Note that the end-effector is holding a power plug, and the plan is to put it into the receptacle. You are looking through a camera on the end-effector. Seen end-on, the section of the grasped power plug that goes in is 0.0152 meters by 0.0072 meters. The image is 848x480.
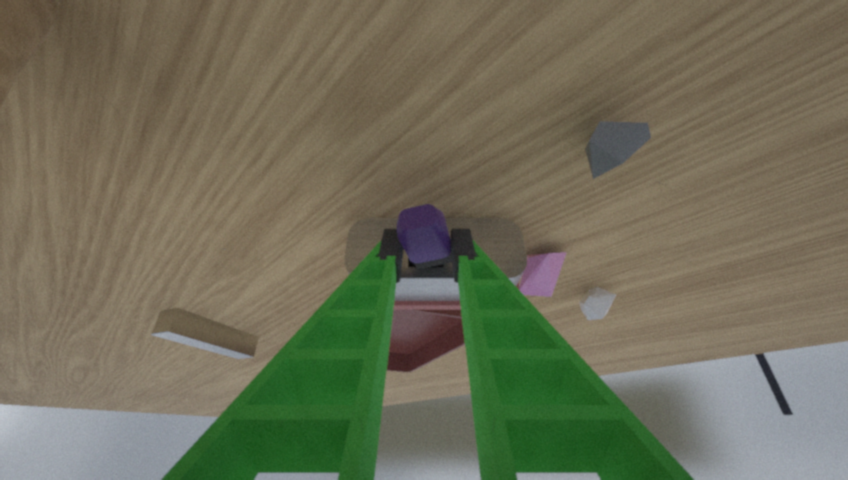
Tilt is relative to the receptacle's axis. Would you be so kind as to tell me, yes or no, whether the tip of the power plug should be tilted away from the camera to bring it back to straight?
No
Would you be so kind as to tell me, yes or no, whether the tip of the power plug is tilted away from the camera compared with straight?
Yes
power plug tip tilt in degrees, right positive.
10.8
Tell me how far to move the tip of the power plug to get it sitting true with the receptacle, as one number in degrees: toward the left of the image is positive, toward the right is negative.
10.8°
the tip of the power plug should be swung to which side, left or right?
left
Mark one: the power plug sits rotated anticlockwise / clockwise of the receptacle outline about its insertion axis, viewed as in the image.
anticlockwise
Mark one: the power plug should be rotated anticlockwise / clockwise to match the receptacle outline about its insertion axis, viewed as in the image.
clockwise
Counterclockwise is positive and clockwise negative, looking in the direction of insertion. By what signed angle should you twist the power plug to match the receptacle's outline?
-7.1°
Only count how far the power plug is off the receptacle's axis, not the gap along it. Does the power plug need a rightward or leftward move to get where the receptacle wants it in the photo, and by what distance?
Leftward, 3.5 mm
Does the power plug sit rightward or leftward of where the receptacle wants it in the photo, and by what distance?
Rightward, 3.5 mm
